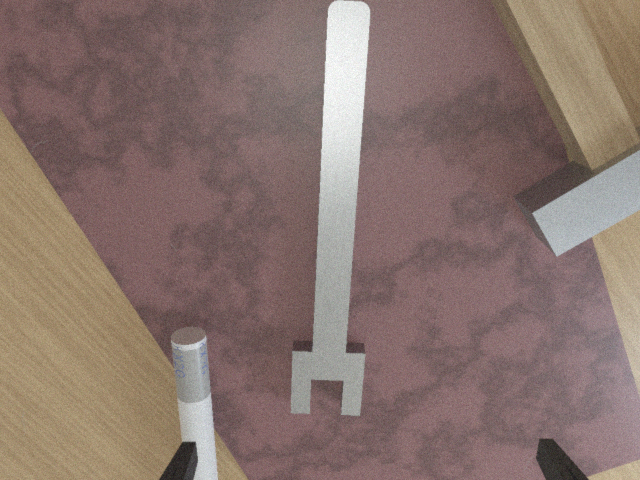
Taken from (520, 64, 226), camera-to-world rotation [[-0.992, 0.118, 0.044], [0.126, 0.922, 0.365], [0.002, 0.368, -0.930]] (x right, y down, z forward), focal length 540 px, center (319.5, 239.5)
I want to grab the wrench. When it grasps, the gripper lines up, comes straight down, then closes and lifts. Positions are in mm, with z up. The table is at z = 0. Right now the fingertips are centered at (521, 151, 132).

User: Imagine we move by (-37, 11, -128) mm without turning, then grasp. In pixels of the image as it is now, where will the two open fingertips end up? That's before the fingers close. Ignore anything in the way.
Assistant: (343, 250) and (511, 249)

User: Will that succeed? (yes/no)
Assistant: no
